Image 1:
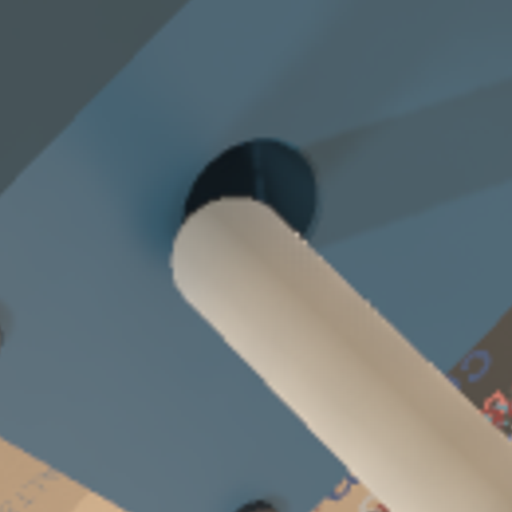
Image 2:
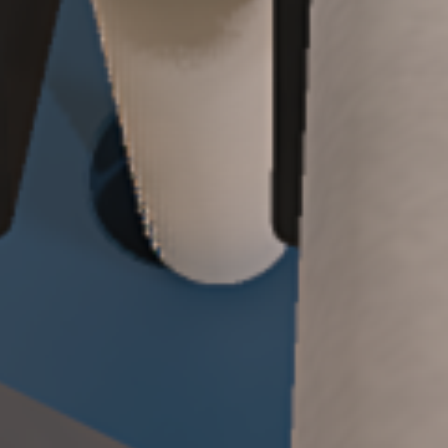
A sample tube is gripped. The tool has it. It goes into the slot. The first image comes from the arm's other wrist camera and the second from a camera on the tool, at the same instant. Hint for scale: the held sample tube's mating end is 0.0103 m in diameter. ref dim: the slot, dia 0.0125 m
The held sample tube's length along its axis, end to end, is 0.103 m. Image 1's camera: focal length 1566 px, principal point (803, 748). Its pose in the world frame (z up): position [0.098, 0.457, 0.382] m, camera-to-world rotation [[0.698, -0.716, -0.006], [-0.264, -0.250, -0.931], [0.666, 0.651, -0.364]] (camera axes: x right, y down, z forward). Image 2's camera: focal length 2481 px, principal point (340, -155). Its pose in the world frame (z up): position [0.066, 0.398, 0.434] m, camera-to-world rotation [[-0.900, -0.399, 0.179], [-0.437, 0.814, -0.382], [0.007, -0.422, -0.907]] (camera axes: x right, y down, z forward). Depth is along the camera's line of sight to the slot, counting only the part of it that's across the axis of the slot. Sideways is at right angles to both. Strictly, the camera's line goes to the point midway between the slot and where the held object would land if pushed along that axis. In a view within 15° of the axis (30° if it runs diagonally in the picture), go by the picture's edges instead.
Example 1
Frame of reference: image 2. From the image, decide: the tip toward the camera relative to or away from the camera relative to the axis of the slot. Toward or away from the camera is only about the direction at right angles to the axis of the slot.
Toward
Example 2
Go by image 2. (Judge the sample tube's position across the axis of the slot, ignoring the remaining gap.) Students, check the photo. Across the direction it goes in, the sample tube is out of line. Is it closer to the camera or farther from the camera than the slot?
Closer
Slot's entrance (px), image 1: (255, 211)
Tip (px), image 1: (224, 249)
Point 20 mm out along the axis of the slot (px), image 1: (388, 341)
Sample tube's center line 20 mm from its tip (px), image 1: (358, 384)
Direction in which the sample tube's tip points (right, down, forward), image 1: [-0.67, -0.65, 0.36]
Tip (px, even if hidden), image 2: (221, 212)
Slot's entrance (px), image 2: (180, 174)
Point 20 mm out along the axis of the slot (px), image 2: (163, 74)
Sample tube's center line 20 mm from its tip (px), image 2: (208, 114)
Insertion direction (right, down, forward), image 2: [-0.01, 0.42, 0.91]
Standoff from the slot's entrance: 0.24 cm
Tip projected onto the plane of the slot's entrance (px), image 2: (222, 222)
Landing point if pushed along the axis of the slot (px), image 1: (209, 234)
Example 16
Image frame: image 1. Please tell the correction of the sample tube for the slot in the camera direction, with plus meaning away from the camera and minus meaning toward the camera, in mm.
+1.7 mm
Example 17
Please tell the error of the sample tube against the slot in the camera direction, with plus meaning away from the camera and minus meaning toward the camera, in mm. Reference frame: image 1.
-1.7 mm
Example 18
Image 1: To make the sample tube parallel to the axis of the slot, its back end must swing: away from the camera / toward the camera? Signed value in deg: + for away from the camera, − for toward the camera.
0
